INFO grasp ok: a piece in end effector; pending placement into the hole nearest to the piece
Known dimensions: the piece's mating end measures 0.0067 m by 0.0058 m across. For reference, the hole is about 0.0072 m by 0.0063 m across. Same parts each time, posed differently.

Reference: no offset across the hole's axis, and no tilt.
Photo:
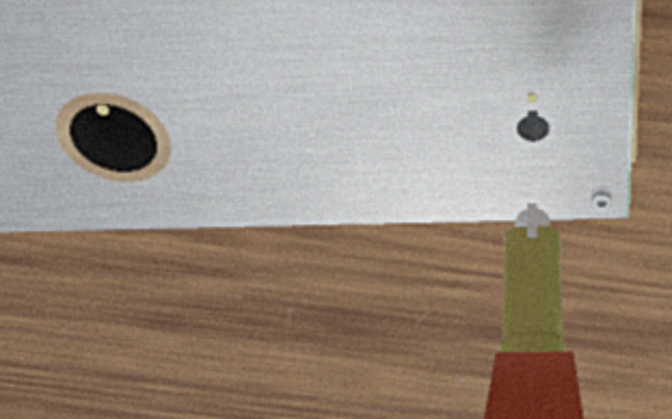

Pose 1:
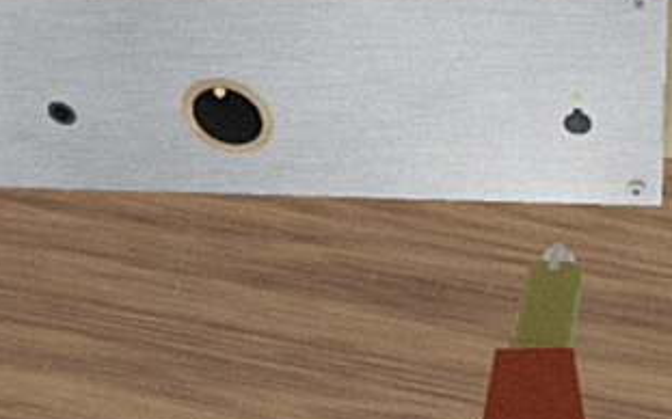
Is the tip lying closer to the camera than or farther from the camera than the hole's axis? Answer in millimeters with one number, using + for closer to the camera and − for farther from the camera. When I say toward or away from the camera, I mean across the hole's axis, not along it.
10
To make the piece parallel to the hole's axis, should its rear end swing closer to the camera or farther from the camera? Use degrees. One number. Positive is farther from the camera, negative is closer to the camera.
13
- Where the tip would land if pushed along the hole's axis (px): (580, 85)

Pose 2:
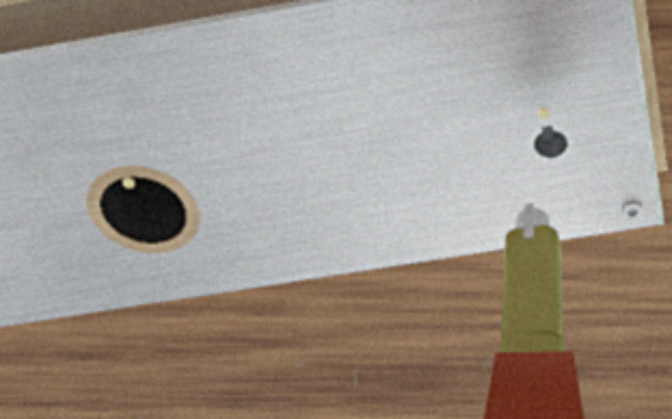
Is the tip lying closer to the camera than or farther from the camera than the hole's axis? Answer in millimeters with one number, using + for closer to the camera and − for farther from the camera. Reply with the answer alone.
-1
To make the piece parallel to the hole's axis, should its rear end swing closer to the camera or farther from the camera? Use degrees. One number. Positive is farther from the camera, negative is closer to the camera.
-3
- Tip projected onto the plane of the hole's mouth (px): (530, 147)
